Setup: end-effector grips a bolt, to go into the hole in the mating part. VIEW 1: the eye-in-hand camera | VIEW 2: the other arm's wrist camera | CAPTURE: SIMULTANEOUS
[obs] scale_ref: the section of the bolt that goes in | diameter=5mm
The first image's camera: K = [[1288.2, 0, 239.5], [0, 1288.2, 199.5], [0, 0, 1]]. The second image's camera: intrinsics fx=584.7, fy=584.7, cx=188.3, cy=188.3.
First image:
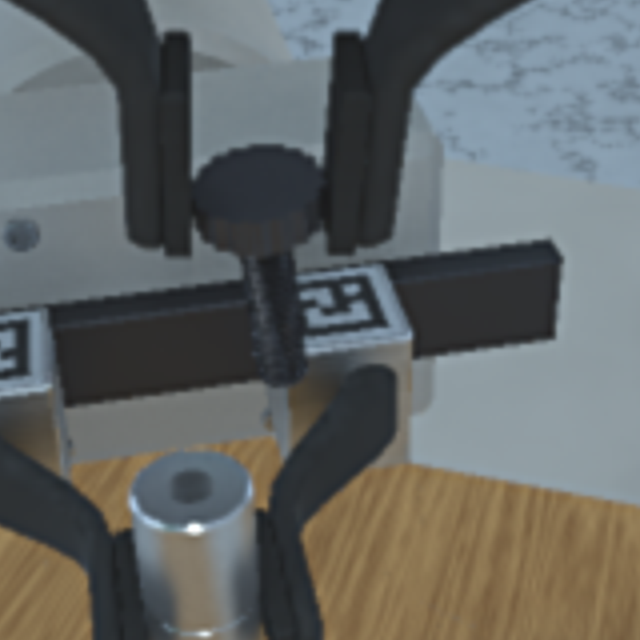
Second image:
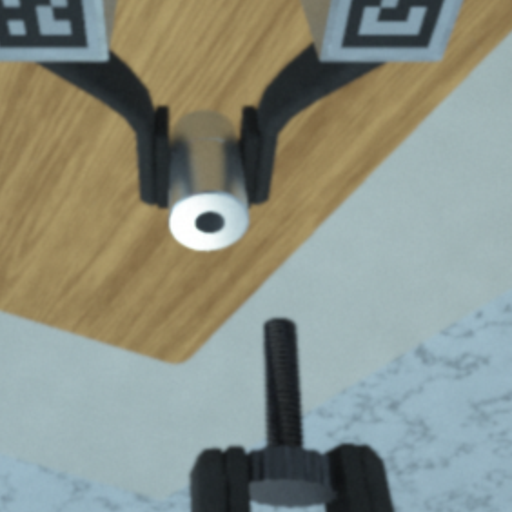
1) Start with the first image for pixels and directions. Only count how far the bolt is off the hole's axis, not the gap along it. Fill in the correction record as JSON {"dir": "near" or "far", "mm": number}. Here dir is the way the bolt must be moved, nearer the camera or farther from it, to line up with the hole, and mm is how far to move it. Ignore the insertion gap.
{"dir": "far", "mm": 3.9}

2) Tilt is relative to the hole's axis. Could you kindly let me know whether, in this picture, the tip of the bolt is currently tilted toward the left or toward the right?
The tip is tilted toward the right.

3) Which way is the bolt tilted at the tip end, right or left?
Right

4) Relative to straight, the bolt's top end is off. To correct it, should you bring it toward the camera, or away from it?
away
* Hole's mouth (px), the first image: [190, 486]
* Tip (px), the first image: [283, 371]
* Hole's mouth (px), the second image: [209, 222]
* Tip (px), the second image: [279, 325]
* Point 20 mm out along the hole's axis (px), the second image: [215, 323]
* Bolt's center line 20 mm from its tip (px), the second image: [286, 469]
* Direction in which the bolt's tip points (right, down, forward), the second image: [0.06, -0.74, 0.67]
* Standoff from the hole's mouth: 16.7 mm
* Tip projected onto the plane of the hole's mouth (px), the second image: [266, 243]
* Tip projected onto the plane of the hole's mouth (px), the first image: [290, 503]

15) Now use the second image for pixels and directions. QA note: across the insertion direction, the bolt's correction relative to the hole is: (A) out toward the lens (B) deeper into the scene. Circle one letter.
A

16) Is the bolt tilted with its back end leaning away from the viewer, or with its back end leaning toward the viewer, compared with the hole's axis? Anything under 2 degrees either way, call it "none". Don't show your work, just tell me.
Away

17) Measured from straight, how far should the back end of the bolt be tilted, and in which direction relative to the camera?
7°, toward the camera
